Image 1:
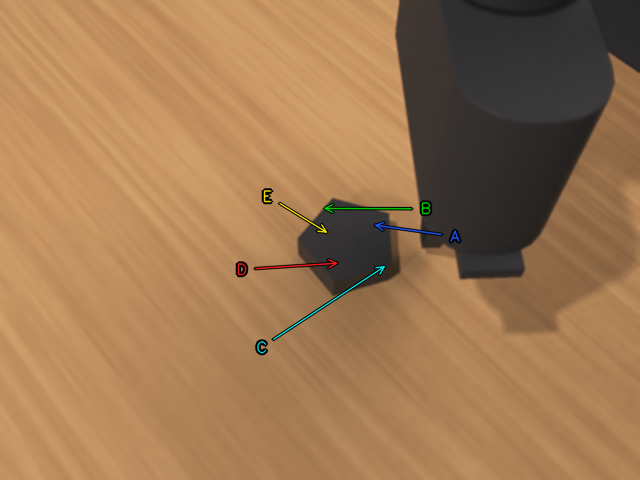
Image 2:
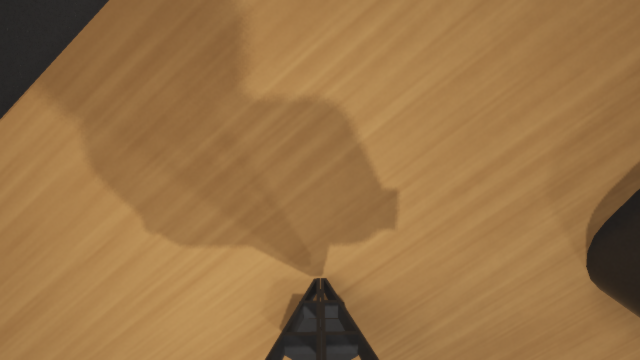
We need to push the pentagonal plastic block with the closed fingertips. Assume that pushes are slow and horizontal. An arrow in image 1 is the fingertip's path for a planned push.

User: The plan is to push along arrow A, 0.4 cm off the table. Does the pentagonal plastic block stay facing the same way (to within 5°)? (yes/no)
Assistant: no
